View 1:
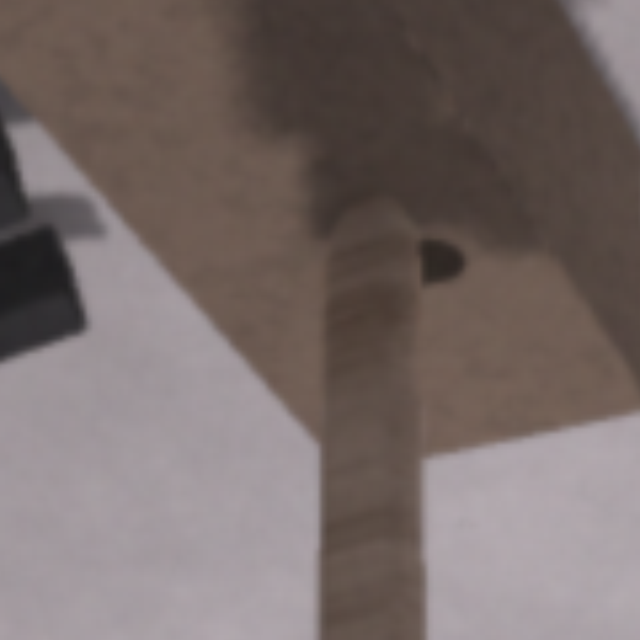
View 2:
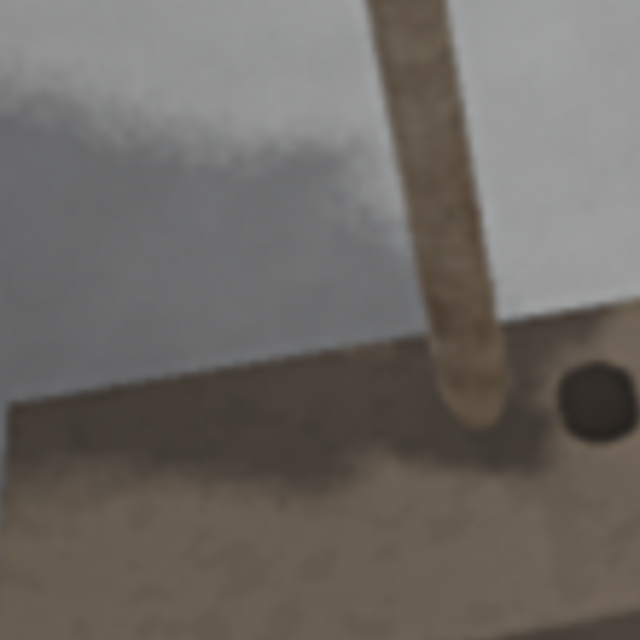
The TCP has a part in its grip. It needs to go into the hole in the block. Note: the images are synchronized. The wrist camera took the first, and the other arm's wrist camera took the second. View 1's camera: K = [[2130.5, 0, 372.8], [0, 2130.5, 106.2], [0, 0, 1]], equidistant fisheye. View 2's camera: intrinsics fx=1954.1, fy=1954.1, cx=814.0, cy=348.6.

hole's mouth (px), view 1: (413, 265)
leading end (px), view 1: (371, 211)
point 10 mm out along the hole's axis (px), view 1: (408, 348)
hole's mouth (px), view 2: (598, 402)
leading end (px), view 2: (477, 407)
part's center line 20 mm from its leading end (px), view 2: (445, 225)
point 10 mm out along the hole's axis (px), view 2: (589, 320)
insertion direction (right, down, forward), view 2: [0.01, 0.72, 0.69]
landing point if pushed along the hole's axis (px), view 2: (479, 418)
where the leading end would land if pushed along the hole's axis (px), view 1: (372, 199)
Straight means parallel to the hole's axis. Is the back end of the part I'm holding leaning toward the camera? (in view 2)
No.
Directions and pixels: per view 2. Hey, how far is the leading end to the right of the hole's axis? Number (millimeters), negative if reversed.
-11
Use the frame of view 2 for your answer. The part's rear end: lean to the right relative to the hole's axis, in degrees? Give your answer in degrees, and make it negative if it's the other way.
0
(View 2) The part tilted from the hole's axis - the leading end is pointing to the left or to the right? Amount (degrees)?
0 degrees
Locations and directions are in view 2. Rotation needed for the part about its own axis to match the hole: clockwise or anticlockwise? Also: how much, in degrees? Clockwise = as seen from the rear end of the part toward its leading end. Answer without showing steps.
clockwise, 4 degrees
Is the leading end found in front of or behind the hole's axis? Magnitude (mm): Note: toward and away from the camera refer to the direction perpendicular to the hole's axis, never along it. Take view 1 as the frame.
in front, 10 mm
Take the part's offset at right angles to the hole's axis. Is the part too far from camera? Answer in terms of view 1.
No
